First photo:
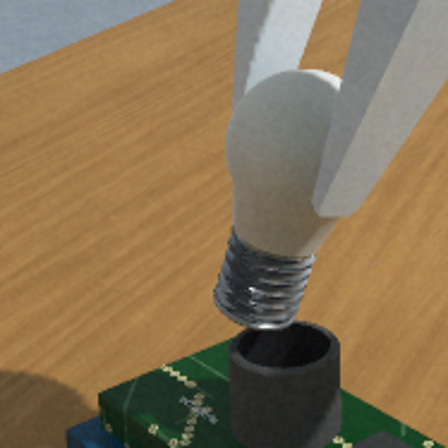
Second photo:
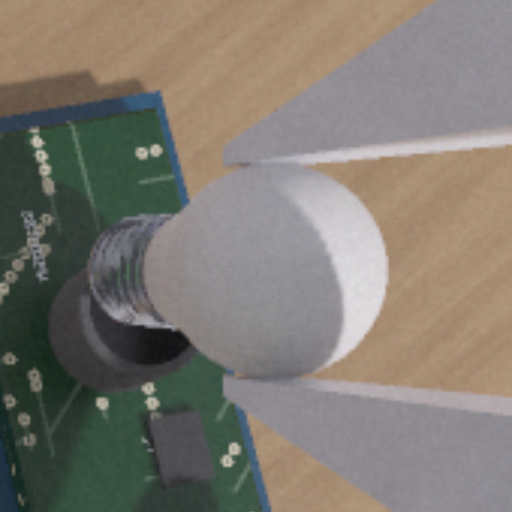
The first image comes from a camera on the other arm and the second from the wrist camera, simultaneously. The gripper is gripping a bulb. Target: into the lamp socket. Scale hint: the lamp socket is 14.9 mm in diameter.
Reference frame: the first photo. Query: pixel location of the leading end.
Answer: (254, 307)
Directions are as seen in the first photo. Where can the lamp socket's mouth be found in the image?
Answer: (284, 344)
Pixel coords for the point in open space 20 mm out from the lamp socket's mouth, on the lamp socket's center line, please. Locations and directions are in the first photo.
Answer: (281, 229)
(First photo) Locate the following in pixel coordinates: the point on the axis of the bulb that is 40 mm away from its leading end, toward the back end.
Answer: (324, 79)
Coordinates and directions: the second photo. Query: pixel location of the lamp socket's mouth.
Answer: (145, 308)
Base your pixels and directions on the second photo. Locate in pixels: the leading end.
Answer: (133, 271)
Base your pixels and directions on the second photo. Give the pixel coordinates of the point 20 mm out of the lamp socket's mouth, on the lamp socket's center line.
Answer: (200, 276)
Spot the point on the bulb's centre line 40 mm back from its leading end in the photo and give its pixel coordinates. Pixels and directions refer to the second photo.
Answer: (339, 271)
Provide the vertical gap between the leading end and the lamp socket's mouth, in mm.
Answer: 6 mm
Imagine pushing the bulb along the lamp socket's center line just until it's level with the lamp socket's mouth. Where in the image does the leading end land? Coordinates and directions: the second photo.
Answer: (119, 280)
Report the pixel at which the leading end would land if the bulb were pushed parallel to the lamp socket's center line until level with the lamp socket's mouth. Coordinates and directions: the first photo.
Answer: (255, 340)
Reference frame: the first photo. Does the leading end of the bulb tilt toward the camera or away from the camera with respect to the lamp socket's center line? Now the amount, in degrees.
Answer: away, 5 degrees
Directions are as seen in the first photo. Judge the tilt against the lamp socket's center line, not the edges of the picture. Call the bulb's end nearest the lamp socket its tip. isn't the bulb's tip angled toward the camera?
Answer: no
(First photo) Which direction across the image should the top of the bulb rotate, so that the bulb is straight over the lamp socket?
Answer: Left
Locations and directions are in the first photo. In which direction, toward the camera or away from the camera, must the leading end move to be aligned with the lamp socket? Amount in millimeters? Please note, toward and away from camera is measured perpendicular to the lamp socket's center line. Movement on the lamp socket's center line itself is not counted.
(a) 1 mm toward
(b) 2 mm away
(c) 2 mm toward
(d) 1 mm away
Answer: c
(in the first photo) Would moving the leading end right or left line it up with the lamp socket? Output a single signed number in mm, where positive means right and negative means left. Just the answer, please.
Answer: +5
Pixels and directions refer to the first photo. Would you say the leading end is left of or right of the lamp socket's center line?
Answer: left
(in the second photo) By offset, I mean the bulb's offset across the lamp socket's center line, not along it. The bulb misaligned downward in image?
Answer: No
